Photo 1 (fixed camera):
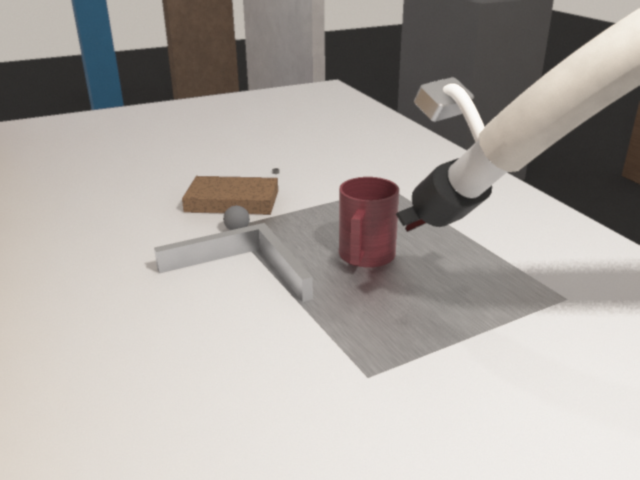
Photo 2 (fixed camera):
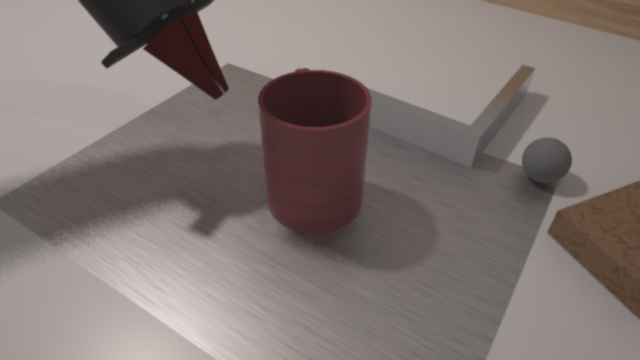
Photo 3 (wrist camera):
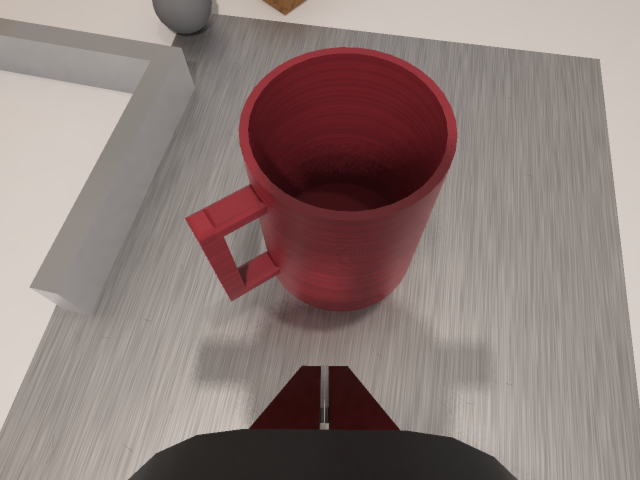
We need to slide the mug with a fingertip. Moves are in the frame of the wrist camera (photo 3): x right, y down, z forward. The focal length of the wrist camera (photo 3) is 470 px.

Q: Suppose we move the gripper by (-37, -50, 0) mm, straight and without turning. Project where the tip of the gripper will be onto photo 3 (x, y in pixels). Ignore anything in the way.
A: (214, 224)

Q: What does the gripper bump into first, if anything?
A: Nothing

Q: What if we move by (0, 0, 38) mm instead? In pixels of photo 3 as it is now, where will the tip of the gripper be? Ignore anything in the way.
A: (323, 346)

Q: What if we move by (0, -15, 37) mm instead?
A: (323, 311)
